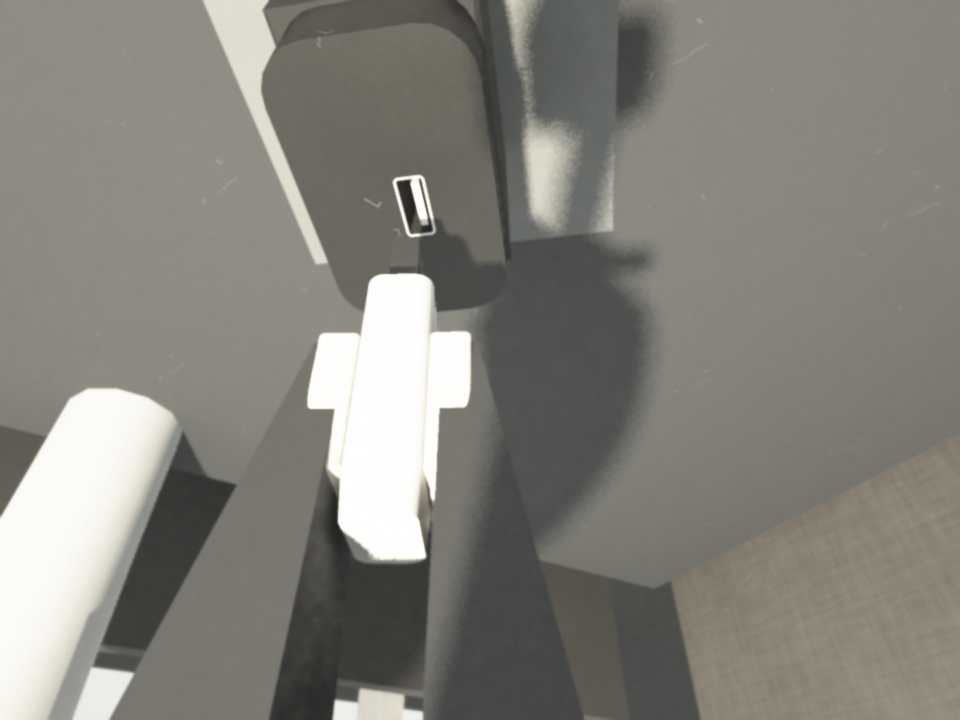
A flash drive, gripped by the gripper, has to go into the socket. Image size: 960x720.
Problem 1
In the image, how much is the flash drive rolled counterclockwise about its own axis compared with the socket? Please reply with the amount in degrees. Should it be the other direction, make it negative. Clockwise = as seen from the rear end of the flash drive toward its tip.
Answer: -8
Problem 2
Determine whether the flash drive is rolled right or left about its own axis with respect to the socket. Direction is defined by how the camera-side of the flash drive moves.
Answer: Right
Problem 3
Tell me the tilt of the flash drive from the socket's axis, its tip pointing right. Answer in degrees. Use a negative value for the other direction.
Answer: -1
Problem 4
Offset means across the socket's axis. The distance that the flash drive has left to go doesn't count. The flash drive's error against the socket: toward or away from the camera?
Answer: Away
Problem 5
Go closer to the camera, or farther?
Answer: Closer.
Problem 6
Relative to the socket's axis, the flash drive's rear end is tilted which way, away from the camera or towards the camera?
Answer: Away
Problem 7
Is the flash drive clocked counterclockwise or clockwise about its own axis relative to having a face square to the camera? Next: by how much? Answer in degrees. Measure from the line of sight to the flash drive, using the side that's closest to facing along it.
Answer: Counterclockwise, 9 degrees
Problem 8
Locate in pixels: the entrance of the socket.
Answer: [415, 207]
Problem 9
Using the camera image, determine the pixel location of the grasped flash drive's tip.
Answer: [410, 262]
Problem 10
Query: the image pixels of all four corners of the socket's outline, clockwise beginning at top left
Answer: [394, 180], [421, 176], [434, 232], [409, 235]
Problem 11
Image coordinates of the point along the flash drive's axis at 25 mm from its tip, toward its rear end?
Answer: [399, 372]
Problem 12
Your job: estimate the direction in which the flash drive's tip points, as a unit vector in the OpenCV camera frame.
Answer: [-0.01, -0.77, 0.63]
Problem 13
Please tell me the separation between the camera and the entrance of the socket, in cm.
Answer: 12.2 cm
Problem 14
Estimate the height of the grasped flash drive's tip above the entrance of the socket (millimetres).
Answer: 15.7 mm
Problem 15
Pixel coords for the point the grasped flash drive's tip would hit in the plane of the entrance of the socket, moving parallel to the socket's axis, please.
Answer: [416, 211]
